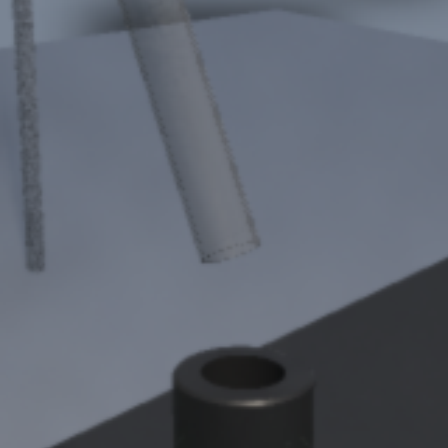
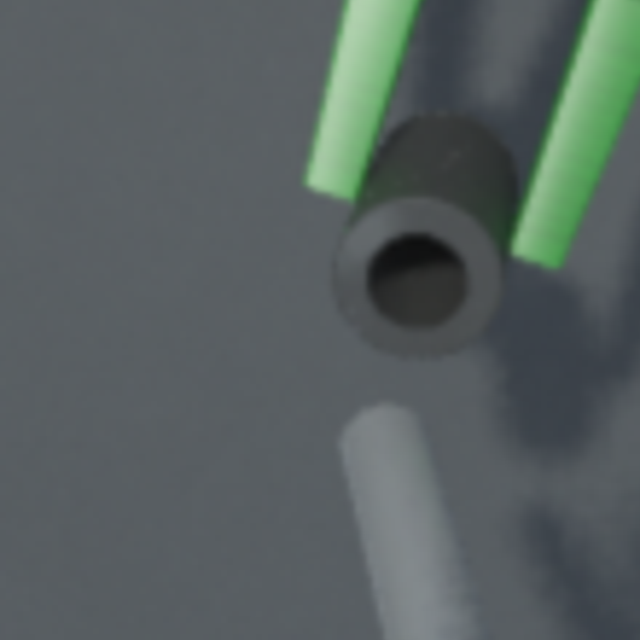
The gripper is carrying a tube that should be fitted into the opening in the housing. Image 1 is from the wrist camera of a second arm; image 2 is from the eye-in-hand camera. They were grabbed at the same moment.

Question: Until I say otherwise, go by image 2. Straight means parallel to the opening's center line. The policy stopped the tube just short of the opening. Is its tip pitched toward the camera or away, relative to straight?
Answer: Its tip is pitched toward the camera.
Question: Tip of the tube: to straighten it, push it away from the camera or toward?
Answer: Away
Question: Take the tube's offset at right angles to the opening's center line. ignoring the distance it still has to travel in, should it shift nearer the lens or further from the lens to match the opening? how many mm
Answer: nearer the lens, 13 mm
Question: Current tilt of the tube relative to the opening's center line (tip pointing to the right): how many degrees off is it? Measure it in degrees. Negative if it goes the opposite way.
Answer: -17
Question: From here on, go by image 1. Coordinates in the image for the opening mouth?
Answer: (243, 371)
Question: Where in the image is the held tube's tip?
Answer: (230, 252)
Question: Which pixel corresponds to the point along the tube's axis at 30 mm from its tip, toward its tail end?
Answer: (164, 44)
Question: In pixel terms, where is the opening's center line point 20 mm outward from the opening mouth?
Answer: (243, 212)
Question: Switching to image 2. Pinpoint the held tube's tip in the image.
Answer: (384, 441)
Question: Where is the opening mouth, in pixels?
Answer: (417, 281)
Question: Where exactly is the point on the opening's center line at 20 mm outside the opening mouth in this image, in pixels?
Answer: (395, 361)
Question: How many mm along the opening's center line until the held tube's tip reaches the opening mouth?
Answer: 12 mm
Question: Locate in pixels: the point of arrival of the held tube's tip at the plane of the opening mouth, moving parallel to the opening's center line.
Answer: (397, 391)
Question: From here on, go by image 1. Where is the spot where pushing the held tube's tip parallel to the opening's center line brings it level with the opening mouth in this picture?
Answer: (230, 334)
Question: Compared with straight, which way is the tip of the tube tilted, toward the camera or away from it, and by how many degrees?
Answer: Toward the camera, 4°
